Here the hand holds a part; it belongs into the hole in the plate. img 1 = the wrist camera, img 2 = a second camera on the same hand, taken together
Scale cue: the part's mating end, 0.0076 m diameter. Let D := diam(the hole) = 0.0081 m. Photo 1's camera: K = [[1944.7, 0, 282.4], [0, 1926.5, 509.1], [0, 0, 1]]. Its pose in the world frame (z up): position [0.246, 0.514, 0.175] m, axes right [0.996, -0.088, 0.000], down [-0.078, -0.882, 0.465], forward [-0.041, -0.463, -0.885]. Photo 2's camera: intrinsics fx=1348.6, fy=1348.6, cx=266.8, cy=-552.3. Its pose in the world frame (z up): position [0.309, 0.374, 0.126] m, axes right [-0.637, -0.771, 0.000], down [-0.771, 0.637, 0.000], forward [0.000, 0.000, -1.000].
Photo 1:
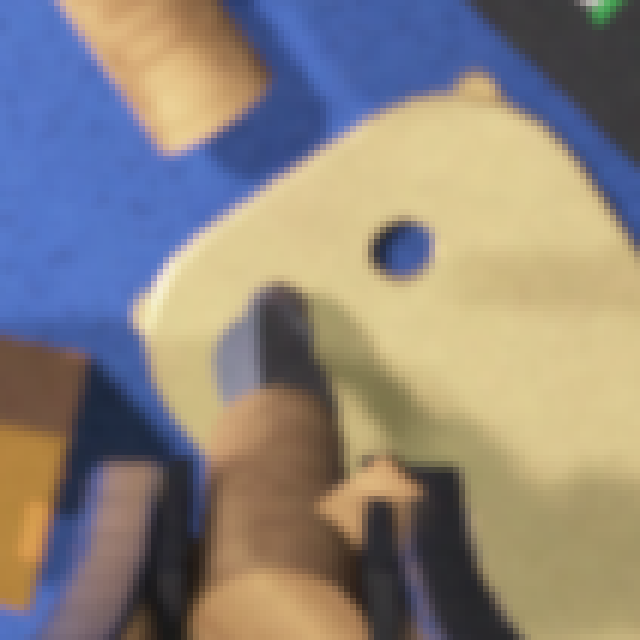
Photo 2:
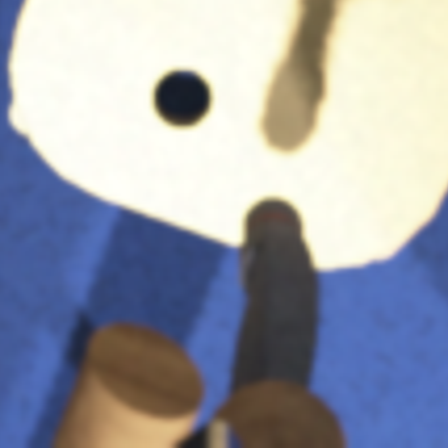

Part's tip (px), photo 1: [278, 312]
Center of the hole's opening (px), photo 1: [402, 251]
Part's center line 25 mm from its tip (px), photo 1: [278, 402]
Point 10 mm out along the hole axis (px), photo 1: [407, 282]
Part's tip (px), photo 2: [272, 225]
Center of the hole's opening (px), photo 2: [182, 98]
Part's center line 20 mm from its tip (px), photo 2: [273, 338]
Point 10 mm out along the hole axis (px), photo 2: [176, 139]
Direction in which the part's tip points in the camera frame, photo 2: [0.00, 0.00, 1.00]
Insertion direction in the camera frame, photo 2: [0.00, 0.00, 1.00]
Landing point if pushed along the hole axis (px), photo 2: [272, 178]
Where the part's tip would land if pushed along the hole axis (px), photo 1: [278, 280]
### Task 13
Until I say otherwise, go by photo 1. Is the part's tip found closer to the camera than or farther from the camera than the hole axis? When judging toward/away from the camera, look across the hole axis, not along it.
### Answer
Farther
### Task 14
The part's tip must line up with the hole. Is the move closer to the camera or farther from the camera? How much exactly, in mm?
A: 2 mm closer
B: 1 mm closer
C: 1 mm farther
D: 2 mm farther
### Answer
A
